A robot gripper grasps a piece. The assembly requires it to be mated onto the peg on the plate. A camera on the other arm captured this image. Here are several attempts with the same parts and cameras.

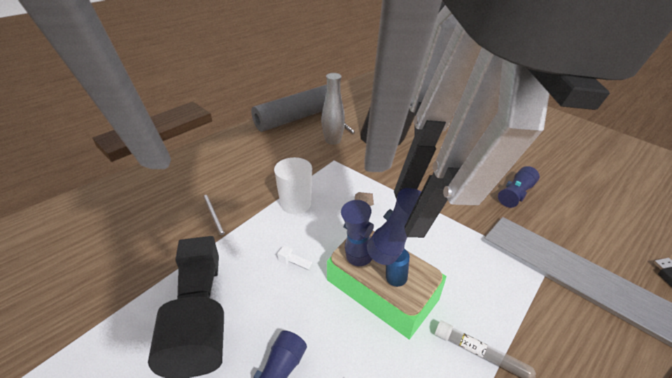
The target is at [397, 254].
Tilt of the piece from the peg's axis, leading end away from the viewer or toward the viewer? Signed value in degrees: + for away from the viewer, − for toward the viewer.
0
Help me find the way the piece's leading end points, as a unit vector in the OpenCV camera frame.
[-0.25, 0.63, 0.74]

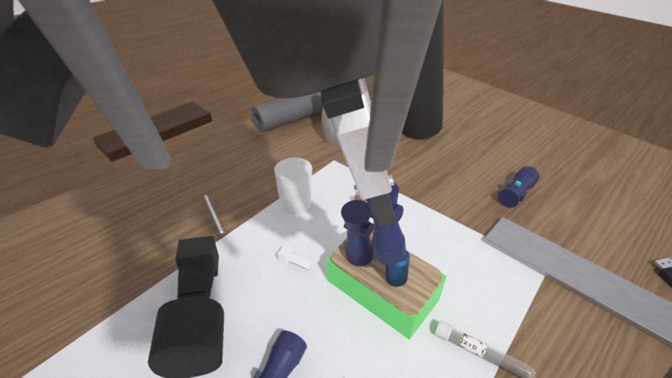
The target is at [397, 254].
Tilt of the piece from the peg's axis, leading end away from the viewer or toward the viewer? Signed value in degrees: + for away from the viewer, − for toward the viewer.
-9
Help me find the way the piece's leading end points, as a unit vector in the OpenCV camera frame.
[0.18, 0.78, 0.60]

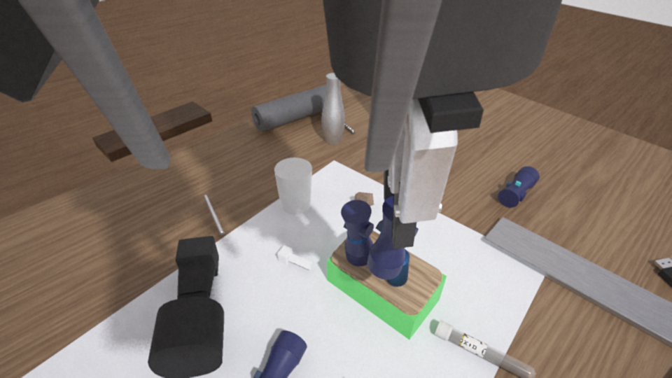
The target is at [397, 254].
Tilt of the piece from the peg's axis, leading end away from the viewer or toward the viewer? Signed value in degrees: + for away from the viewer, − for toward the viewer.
-3
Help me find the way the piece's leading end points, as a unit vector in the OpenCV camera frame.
[-0.08, 0.69, 0.72]

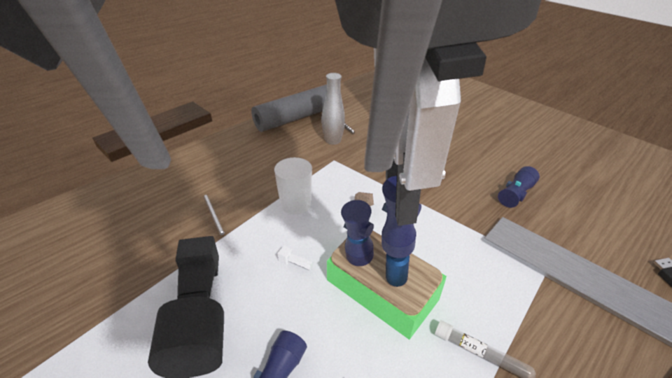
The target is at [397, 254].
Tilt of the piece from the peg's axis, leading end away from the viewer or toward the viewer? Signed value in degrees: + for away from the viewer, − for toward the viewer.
0
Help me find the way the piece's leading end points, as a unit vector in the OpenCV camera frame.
[0.09, 0.68, 0.73]
